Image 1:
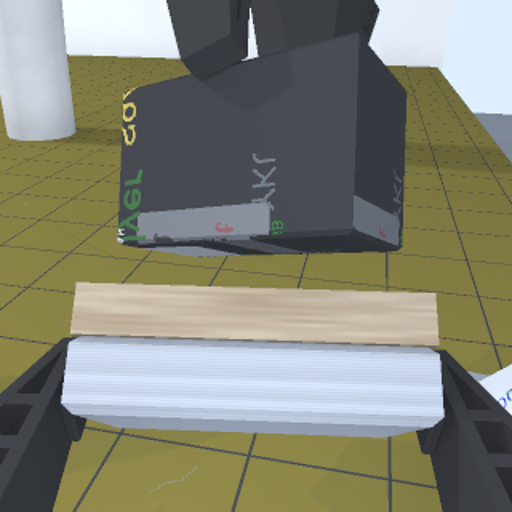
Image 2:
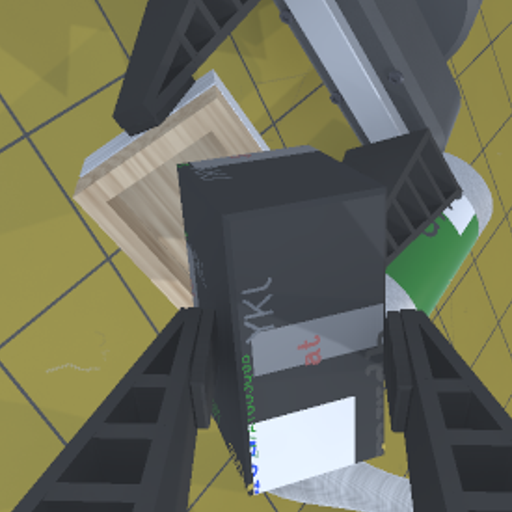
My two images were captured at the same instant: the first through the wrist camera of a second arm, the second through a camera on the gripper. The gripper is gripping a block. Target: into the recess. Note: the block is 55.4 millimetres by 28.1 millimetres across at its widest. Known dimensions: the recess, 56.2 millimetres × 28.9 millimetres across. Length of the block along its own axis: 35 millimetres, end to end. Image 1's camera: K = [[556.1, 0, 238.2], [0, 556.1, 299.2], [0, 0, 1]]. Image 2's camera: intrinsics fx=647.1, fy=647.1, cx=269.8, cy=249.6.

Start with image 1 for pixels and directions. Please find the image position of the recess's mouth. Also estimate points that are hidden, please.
[253, 315]

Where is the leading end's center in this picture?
[255, 248]

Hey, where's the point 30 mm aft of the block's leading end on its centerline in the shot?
[260, 111]

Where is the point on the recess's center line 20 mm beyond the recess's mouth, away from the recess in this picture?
[256, 231]

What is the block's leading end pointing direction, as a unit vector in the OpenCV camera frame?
[-0.04, 1.00, -0.02]

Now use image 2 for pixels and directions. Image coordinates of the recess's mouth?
[230, 254]

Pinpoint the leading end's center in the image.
[252, 275]

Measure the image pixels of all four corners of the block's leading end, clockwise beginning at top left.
[180, 166], [302, 148], [312, 364], [207, 391]

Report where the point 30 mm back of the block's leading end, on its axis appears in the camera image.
[304, 339]

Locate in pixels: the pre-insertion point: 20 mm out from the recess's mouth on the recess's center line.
[236, 302]

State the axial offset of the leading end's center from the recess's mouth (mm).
14 mm

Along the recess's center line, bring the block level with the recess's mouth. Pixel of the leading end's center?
[247, 244]

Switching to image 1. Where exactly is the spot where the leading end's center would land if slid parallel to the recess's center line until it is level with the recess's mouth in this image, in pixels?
[254, 309]

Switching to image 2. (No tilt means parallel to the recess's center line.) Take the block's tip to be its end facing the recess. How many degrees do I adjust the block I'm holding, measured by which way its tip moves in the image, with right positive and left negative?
14°

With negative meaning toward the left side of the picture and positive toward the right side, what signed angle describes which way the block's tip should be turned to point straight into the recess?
+14°

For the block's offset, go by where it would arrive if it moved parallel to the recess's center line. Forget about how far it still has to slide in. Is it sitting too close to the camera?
Yes

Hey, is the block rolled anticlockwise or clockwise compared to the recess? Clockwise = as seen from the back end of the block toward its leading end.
Clockwise

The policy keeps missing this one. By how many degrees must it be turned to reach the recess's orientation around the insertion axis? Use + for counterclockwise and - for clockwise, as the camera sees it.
31°

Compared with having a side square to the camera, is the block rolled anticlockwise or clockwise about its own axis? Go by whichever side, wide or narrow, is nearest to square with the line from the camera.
Clockwise

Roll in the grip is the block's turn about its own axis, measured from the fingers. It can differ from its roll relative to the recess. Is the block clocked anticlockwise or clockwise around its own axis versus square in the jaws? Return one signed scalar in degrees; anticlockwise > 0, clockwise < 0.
+3

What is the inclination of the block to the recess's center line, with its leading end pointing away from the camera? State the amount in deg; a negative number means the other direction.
+8
